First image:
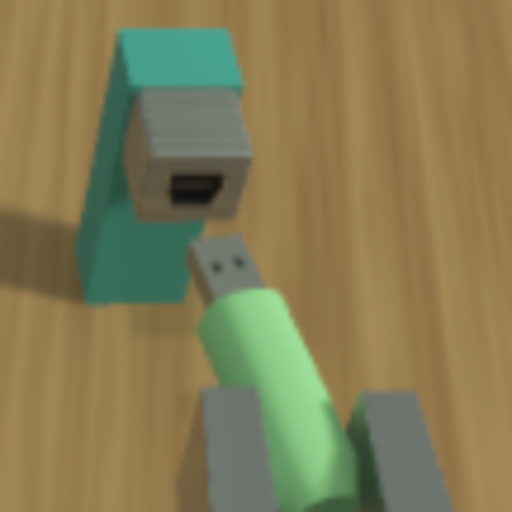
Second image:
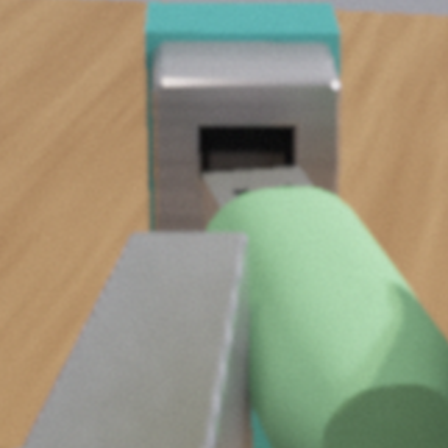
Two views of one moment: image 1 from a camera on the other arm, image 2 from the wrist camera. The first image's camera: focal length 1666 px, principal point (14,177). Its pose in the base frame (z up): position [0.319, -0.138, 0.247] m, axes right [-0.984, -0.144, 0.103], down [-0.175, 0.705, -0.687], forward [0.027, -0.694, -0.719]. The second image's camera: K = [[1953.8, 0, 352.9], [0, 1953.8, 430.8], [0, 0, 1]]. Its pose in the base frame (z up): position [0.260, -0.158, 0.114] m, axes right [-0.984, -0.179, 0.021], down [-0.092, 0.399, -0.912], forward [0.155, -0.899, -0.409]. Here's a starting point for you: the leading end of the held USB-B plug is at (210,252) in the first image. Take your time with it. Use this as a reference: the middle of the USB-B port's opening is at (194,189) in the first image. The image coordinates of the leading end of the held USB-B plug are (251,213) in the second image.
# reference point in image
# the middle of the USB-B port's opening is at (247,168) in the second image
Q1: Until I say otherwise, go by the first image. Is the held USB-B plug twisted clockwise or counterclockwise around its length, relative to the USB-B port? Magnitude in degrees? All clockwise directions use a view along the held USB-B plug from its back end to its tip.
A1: 1° counterclockwise
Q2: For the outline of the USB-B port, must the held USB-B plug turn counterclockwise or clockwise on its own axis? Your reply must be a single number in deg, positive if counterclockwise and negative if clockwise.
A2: -1
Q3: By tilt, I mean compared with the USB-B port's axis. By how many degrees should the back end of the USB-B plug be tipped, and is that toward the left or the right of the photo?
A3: 8°, toward the left.
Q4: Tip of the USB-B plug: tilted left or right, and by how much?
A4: Left by 8°
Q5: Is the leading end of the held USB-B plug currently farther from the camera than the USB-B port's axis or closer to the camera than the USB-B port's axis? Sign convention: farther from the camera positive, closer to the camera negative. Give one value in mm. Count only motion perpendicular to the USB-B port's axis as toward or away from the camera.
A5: -0.1
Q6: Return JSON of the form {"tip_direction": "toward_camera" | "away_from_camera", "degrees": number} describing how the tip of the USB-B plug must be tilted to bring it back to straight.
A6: {"tip_direction": "away_from_camera", "degrees": 3}
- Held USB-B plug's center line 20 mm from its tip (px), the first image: (258,358)
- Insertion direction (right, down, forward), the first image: [-0.11, -0.73, 0.68]
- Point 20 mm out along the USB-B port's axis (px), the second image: (254,242)
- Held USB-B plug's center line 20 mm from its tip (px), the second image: (302,299)
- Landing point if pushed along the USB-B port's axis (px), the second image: (247,167)
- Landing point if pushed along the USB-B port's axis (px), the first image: (194,189)
